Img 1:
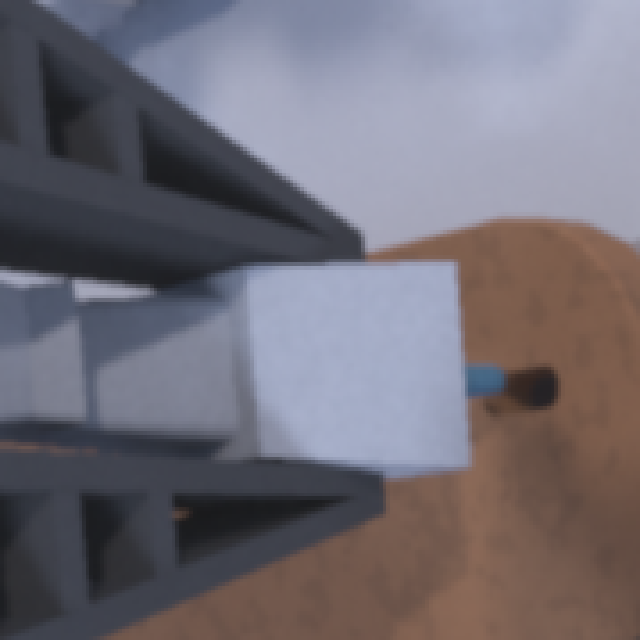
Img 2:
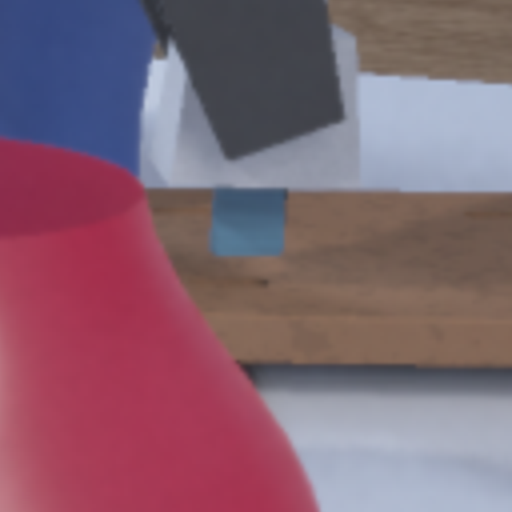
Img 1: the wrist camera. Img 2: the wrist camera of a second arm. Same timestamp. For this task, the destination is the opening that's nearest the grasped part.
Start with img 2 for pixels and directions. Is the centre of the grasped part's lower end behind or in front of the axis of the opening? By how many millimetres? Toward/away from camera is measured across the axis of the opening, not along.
in front, 0.4 mm
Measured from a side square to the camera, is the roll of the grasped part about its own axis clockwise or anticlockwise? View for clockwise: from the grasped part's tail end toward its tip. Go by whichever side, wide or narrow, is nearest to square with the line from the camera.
anticlockwise
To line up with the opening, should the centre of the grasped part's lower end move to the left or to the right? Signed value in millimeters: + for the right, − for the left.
-1.7
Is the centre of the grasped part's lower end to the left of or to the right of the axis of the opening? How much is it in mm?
right, 1.7 mm
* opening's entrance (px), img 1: x=520, y=391
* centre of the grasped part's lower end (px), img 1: x=472, y=384
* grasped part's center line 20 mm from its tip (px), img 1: x=253, y=379
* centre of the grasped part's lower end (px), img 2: x=245, y=253
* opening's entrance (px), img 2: x=228, y=281
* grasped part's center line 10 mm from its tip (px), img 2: x=252, y=168
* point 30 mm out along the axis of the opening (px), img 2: x=247, y=21
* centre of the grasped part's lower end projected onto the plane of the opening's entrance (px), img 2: x=243, y=283
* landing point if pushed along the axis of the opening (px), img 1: x=506, y=385
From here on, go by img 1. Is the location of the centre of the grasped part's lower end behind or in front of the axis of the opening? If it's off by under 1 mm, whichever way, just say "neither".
behind
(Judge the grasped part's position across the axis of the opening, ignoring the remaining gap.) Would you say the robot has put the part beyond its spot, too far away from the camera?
Yes
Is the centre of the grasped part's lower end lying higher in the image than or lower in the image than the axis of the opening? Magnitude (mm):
higher, 0.5 mm
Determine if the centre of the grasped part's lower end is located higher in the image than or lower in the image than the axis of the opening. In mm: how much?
higher, 0.5 mm
